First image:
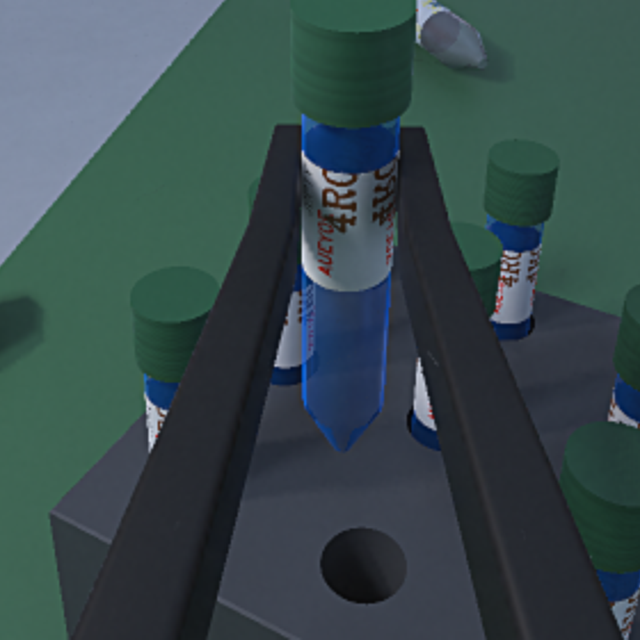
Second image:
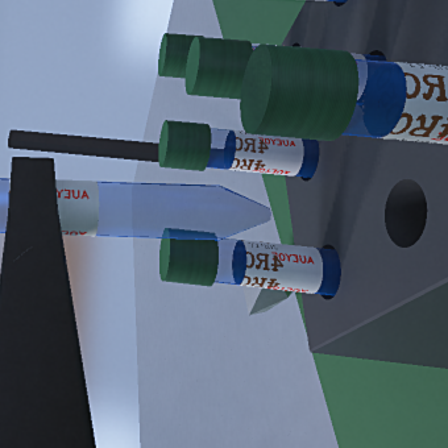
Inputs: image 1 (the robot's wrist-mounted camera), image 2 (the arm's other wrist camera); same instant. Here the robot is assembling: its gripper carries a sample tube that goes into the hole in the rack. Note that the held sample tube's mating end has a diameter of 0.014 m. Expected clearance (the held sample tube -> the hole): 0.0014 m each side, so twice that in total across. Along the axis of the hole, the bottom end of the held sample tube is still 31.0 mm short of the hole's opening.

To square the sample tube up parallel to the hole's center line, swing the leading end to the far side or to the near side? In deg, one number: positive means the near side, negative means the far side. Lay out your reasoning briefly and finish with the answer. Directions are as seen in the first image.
If it were straight, the sample tube would be seen about 44° from end-on
It's seen about 38° from end-on
Its back end leans 44 - 38 = 6° to the near side, so its leading end points to the far side
Answer: 6
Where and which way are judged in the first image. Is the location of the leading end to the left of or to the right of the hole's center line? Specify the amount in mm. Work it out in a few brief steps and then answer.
Leading end at (342, 443), hole at (363, 564)
Gap along the axis ≈ 31.0 mm
Pushed straight in, it lands at (337, 559)
Its miss has a component of 26.3 px left
Scale that way ≈ 5.13 px/mm
Offset = 26.3 / 5.13 = 5.1 mm
Answer: Left, 5.1 mm
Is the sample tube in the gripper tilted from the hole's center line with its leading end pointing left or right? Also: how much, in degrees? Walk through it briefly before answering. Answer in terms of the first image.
Leading end at (342, 443)
50 mm back along its center line: (347, 232)
If it were straight, that would be at (351, 213)
The difference has a component of 2.4 px left
At about 6.41 px/mm, that's 2.4 / 6.41 = 0.4 mm
Its back end leans asin(0.4 / 50) = 0° that way
Answer: 0°
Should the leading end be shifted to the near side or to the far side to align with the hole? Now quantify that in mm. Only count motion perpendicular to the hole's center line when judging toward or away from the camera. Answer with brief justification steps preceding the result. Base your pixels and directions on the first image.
The first image: leading end at (342, 443), hole at (363, 564)
The second image: leading end at (268, 214), hole at (404, 213)
Let g be the gap along the axis, d the offset away from the first image's camera, and s the offset to the right in the first image
s ≈ -5.1 mm
In the first image it looks 19.3 mm out along the axis: 0.61 g + 0.79 d + 0.02 s = 19.3
In the second image it looks 28.6 mm out along the axis: 0.86 g + 0.4 d - 0.3 s = 28.6
Solving: g = 31.3 mm, d = 0.4 mm
Answer: Near side, 0.4 mm
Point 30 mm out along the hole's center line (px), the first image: (370, 452)
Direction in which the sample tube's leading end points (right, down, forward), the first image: [-0.01, 0.85, 0.53]
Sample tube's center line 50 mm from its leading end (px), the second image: (73, 207)
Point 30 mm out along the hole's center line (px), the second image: (278, 200)
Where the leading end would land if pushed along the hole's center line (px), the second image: (394, 227)
